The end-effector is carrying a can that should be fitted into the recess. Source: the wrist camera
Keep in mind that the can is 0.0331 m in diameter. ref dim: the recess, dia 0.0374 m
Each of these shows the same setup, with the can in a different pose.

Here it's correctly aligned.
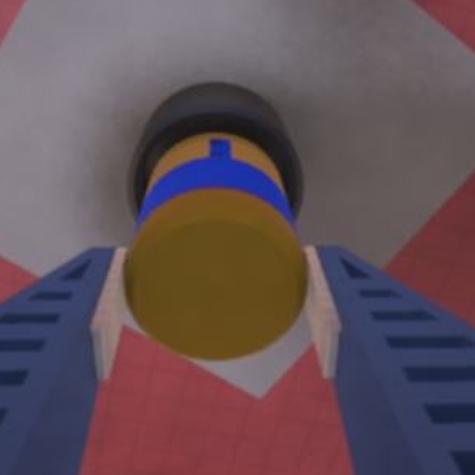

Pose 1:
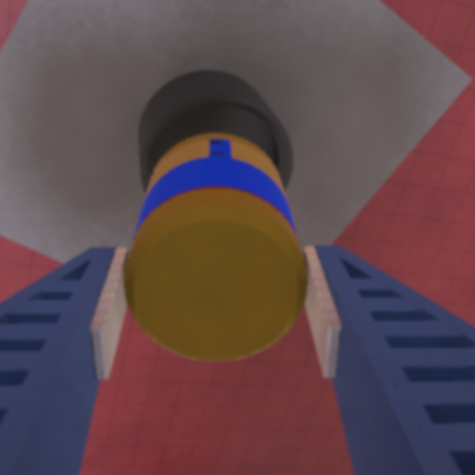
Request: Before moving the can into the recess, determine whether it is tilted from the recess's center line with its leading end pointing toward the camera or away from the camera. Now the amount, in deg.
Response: Away, 7 degrees
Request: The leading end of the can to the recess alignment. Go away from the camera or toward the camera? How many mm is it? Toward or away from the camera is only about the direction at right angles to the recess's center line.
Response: Away, 4.8 mm
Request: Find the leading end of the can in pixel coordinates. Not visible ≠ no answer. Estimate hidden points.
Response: (215, 193)
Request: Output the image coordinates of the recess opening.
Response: (218, 169)

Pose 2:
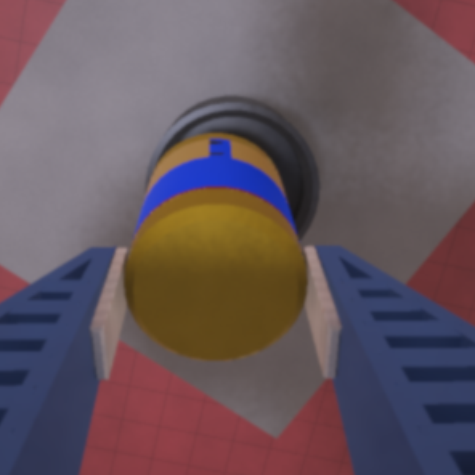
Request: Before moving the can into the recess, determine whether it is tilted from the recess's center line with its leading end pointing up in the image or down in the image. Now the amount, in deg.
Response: Up, 10 degrees
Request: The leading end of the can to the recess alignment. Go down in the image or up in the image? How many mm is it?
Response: 0.0 mm
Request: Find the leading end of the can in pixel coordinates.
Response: (215, 193)
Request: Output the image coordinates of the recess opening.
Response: (232, 190)

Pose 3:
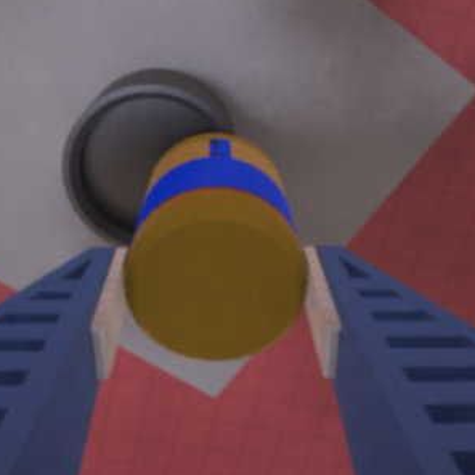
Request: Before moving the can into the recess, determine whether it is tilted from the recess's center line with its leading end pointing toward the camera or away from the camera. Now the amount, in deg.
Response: Toward, 2 degrees
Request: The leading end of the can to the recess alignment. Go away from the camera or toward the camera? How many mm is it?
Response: Toward, 3.2 mm
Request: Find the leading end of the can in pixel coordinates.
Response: (215, 193)
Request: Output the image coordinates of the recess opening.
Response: (152, 174)

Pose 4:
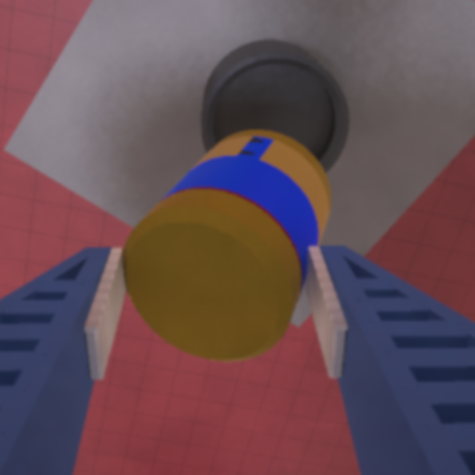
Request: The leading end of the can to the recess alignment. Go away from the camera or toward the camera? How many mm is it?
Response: Toward, 3.8 mm
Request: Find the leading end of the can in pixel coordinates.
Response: (265, 191)
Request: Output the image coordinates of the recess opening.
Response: (275, 127)
